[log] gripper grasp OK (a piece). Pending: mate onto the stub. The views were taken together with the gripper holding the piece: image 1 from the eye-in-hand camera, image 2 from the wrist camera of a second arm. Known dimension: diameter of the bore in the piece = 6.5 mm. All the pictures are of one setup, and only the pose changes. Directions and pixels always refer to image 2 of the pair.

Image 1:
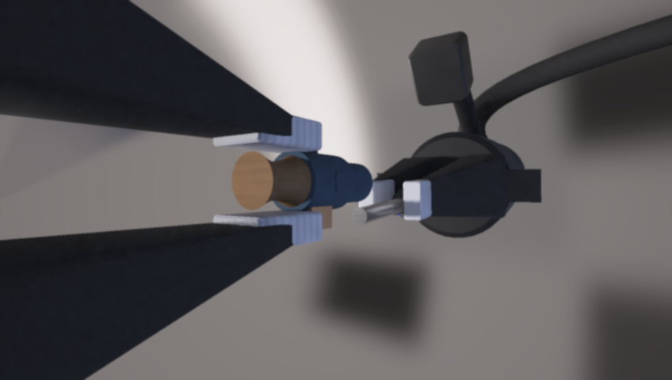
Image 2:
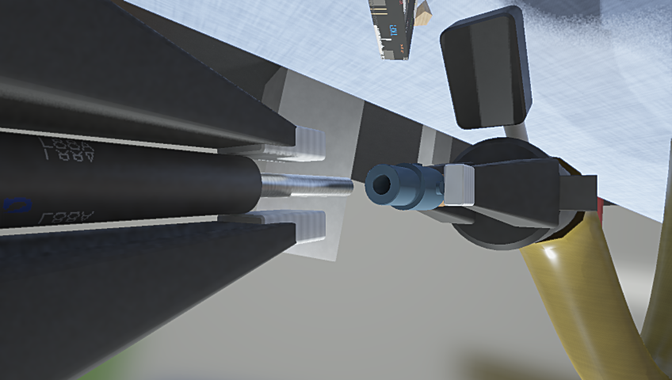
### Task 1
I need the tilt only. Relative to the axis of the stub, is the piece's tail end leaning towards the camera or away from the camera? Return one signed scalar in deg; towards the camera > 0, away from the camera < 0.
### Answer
4
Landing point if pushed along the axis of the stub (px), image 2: [377, 184]

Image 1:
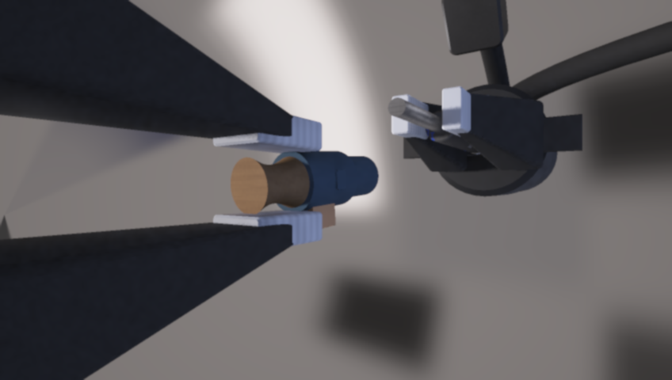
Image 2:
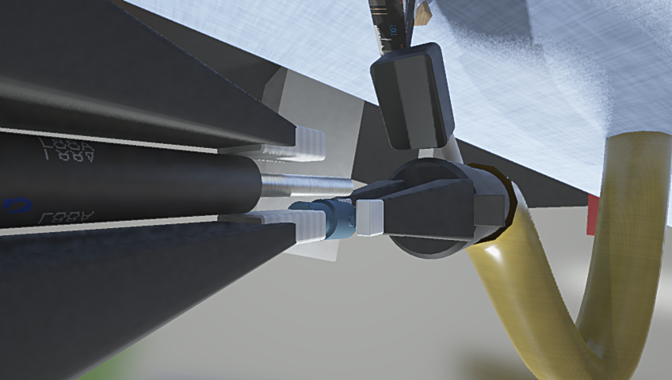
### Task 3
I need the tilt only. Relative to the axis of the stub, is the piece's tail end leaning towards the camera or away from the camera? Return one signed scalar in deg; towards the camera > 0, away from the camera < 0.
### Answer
-5
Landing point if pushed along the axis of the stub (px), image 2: [295, 219]

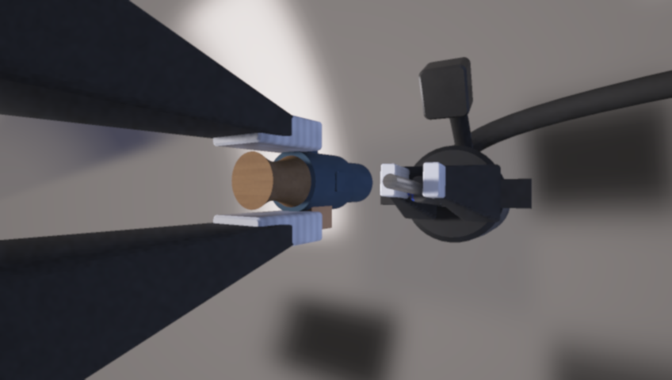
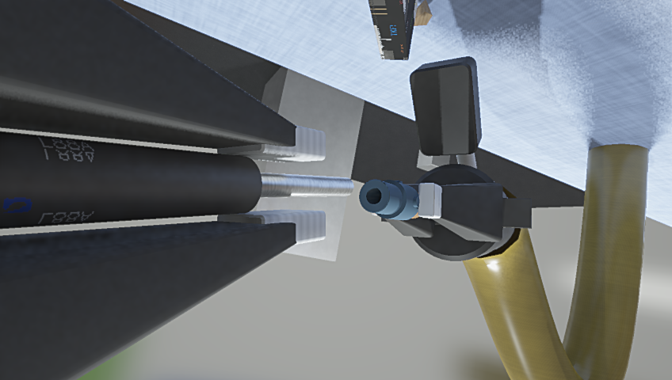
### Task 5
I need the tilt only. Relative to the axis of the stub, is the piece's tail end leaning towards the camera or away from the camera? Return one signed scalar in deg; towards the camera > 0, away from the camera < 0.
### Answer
-4
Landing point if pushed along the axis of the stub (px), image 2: [338, 196]

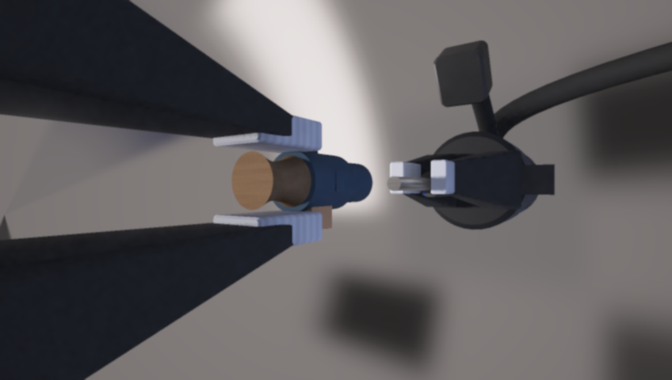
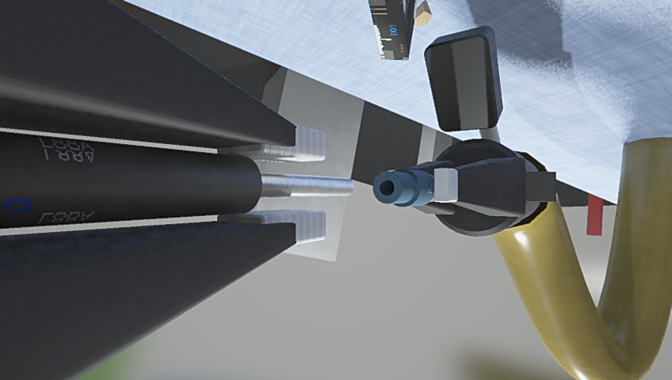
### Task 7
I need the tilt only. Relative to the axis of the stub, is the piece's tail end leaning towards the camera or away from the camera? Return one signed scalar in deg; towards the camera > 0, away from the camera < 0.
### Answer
0
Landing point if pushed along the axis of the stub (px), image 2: [345, 186]

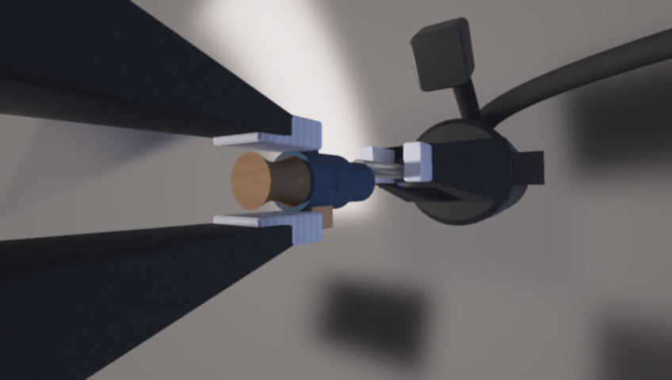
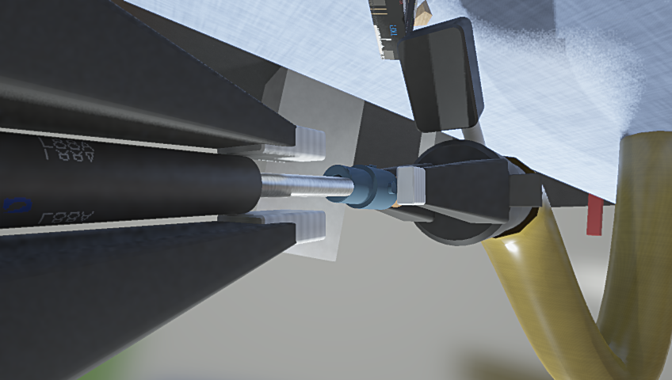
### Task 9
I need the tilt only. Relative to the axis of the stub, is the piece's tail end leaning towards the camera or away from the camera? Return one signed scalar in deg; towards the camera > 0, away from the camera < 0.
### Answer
0
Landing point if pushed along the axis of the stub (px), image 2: [333, 183]

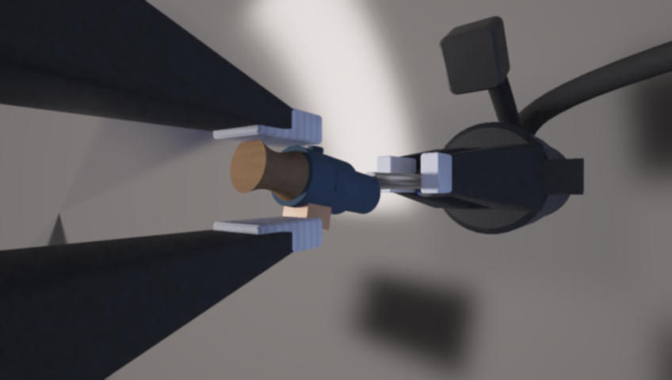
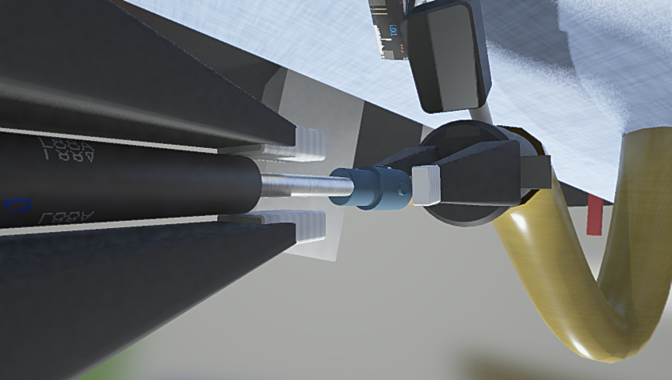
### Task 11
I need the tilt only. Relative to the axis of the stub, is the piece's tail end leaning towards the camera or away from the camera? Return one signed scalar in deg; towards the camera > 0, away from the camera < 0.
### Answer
10
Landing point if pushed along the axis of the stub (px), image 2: [334, 186]
